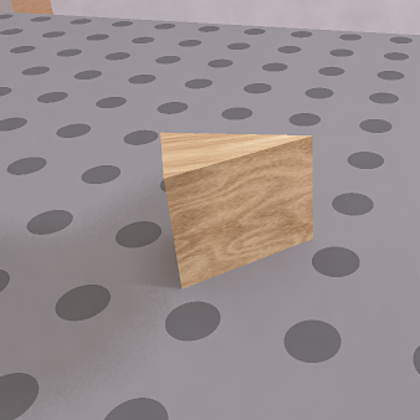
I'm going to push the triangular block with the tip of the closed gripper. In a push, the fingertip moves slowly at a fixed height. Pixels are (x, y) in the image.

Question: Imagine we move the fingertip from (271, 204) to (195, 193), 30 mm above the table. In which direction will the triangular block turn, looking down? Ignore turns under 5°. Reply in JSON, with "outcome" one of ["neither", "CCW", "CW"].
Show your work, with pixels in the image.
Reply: In the image, it goes mostly left.
The center of mass is at (219, 203). Projected to the push's height, it's at (217, 177).
The push's line passes below the center of mass.
Pushing left, below the center of mass, turns it clockwise.
Answer: {"outcome": "CW"}
